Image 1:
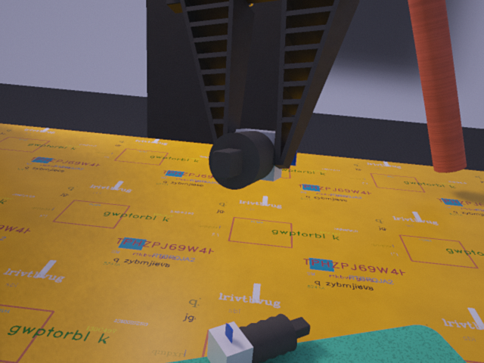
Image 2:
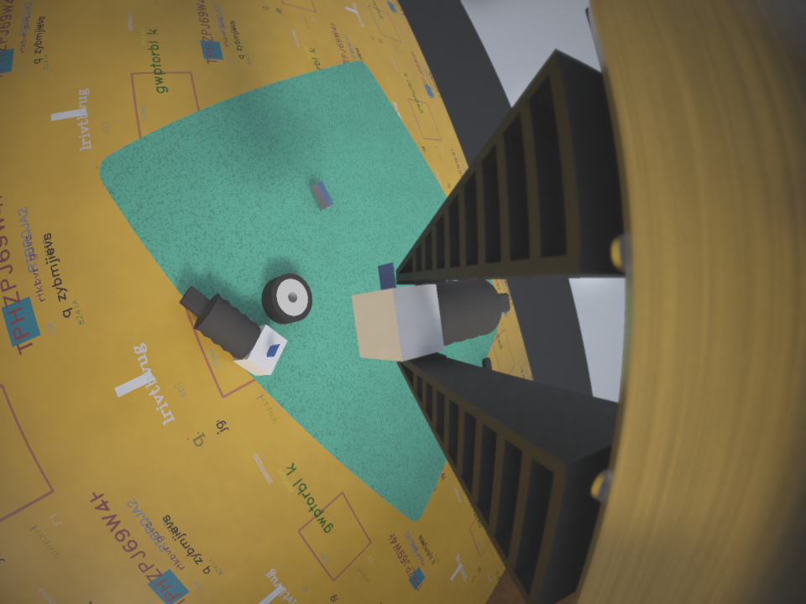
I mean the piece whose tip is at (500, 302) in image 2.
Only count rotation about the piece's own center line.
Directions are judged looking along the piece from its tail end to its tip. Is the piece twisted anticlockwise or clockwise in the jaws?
anticlockwise
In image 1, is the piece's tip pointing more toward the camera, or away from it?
toward
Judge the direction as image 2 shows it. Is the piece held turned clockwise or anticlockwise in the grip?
anticlockwise
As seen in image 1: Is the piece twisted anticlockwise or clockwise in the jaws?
clockwise
